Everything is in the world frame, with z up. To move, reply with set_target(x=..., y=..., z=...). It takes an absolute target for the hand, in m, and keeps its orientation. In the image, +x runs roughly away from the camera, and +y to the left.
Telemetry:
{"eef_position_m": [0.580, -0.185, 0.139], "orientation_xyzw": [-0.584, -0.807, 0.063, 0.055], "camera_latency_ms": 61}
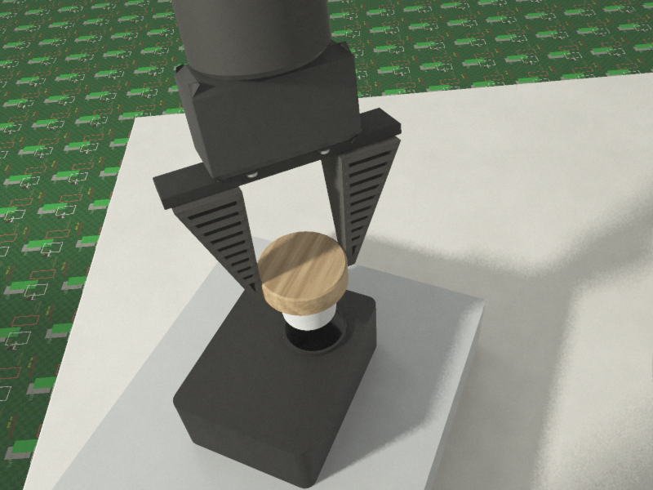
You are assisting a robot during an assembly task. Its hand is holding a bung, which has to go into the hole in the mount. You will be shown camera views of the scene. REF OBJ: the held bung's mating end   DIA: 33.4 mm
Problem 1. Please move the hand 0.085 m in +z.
set_target(x=0.580, y=-0.185, z=0.224)
